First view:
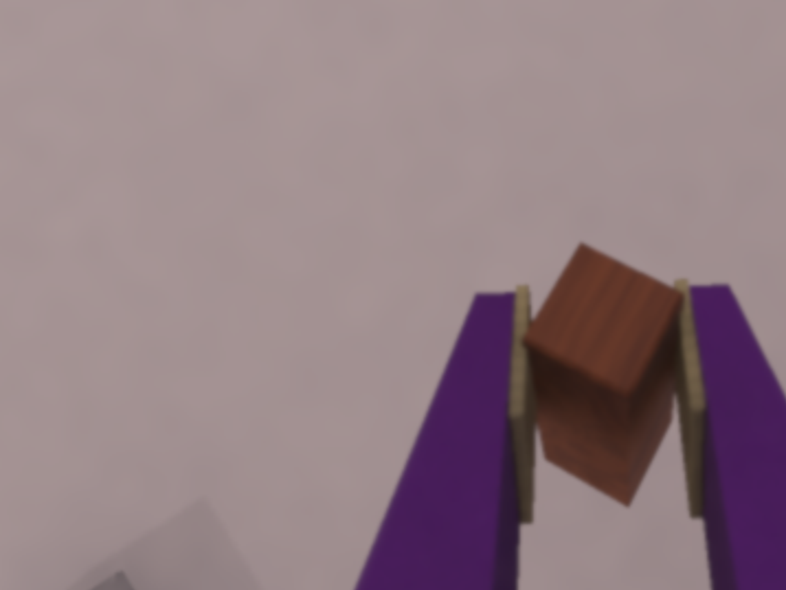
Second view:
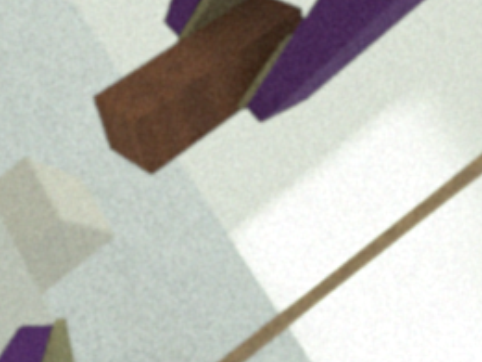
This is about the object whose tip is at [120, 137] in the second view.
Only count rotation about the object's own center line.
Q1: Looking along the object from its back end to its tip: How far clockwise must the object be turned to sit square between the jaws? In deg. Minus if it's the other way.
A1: -30.7
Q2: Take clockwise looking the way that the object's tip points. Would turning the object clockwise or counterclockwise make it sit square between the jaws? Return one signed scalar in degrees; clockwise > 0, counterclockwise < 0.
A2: -30.7
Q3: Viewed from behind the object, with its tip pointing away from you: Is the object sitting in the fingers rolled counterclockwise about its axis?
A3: No
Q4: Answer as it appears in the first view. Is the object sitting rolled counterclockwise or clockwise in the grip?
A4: Clockwise
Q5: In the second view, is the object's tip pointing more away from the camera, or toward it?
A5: Toward
